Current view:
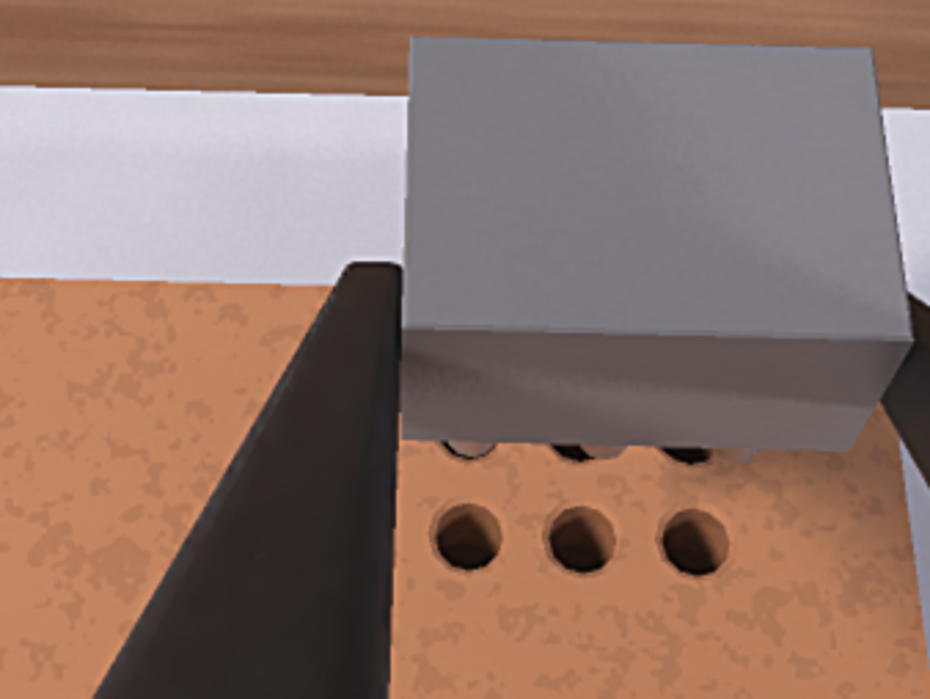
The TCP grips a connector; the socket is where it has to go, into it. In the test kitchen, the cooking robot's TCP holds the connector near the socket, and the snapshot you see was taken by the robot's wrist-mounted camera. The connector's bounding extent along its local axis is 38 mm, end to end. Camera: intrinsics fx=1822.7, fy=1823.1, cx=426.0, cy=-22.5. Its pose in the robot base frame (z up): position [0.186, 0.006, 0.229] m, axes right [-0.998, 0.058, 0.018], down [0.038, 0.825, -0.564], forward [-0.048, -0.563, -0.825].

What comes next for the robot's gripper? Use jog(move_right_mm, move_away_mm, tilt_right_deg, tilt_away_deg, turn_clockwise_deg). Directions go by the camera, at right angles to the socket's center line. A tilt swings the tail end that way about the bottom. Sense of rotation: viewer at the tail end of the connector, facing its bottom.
jog(0.8, 0.7, 0, 0, 0)

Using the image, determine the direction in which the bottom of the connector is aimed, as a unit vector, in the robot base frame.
[0.00, 0.00, -1.00]

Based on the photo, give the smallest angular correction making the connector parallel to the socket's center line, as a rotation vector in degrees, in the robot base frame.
[0, 0, 0]

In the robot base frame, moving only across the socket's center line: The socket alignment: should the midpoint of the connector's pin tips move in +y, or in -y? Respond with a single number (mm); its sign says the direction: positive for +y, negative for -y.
-0.4

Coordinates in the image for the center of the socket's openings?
(581, 481)

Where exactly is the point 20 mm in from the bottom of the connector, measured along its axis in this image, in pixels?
(624, 280)

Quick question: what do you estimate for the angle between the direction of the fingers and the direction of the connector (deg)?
42.9

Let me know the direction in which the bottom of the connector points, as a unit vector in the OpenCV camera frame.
[-0.02, 0.56, 0.83]

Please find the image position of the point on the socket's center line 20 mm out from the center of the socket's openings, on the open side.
(599, 413)

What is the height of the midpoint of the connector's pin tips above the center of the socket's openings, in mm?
31.4

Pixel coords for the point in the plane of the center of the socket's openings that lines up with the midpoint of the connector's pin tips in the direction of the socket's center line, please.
(572, 485)
